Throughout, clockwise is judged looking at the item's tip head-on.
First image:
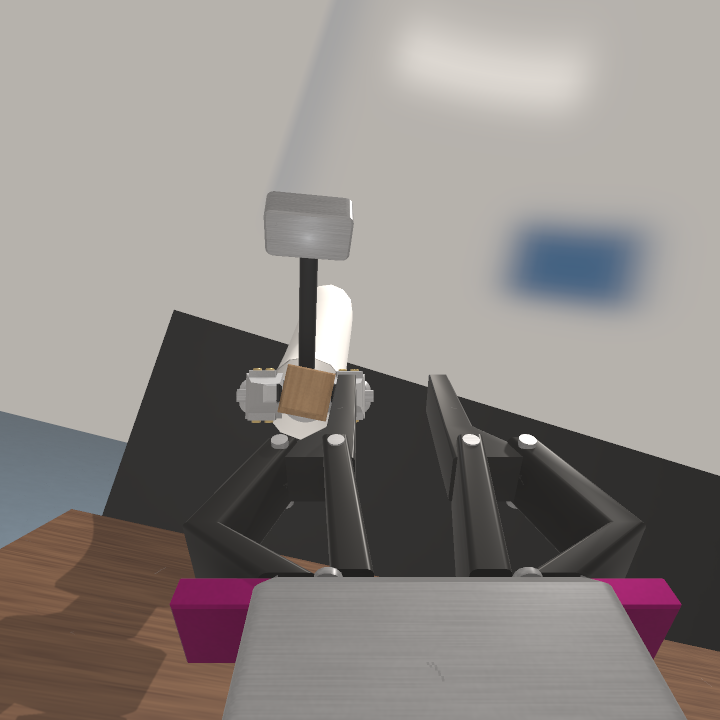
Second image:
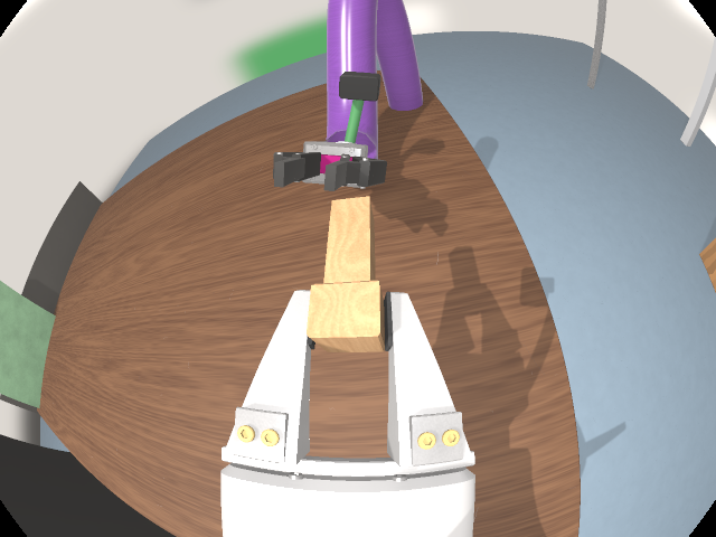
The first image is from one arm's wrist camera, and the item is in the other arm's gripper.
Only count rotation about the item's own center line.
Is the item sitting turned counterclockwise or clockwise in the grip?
clockwise
